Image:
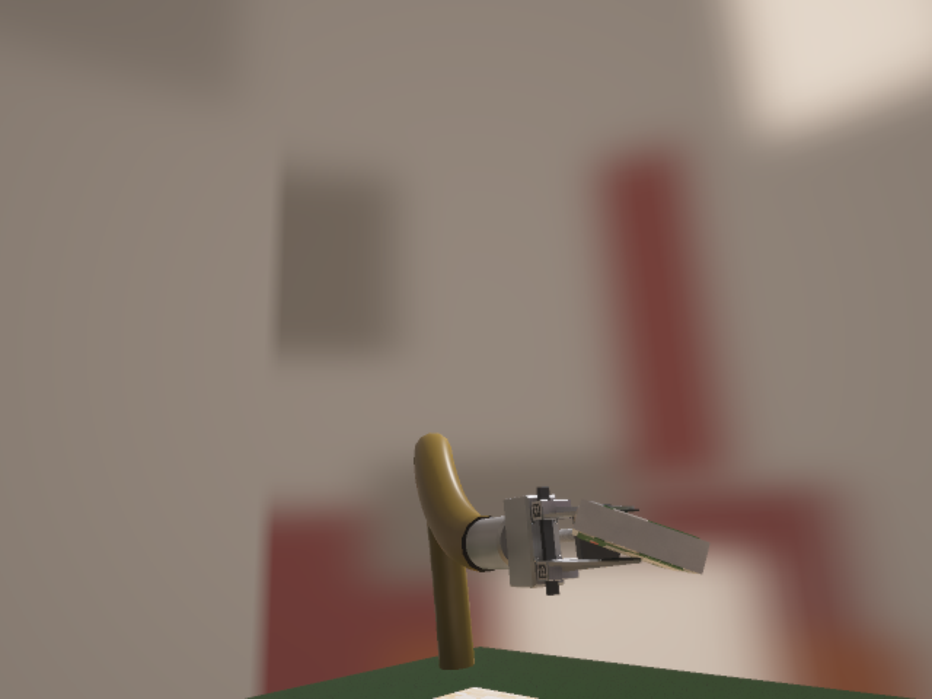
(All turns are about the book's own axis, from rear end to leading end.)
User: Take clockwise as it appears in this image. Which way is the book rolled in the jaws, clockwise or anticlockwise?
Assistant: clockwise
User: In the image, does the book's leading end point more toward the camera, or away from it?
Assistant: toward
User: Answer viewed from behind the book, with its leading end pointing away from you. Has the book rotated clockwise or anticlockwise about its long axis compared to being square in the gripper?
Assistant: anticlockwise
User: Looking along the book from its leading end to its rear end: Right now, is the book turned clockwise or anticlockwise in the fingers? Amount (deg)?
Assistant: clockwise, 23 degrees
